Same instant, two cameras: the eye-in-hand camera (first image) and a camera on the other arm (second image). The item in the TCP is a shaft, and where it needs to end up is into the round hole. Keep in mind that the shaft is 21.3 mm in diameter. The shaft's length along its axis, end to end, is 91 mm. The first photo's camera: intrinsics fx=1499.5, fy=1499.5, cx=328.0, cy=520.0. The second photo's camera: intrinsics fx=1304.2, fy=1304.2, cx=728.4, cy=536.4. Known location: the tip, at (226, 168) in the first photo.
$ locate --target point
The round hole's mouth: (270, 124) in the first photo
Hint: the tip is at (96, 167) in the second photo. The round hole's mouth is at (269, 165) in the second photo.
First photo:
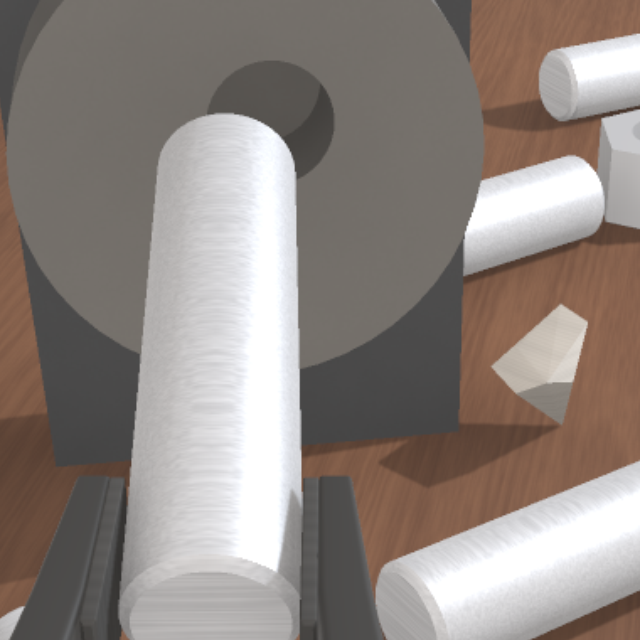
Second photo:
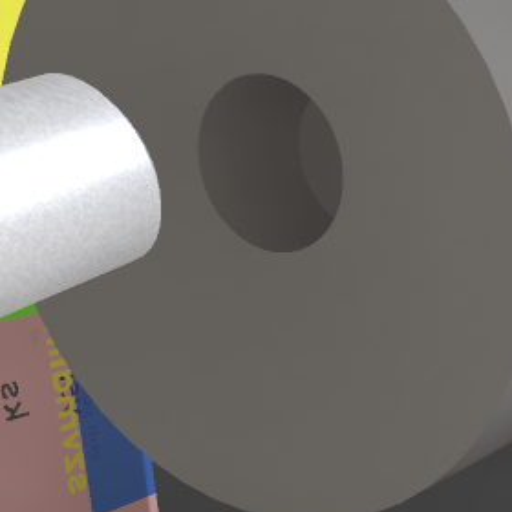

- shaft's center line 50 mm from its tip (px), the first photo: (219, 383)
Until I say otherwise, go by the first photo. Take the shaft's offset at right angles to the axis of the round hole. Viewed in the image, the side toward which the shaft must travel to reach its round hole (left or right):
Right
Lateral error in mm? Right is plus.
-8.4 mm
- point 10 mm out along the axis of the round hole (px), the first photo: (276, 146)
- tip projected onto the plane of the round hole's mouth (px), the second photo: (212, 156)
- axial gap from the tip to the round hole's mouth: 19.2 mm
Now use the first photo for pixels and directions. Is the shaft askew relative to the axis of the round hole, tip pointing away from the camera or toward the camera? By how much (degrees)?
toward, 11°
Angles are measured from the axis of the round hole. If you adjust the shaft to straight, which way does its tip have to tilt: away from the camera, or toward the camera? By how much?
Away from the camera, 11 degrees
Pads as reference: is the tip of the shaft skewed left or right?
left
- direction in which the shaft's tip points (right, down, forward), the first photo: [-0.03, -0.73, 0.68]
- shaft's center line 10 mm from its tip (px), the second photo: (22, 193)
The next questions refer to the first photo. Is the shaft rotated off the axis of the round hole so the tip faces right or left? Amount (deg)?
right, 7°
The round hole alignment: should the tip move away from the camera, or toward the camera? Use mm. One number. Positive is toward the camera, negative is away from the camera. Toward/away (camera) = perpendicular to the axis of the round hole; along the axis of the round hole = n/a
-1.9
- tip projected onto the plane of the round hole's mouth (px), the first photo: (218, 125)
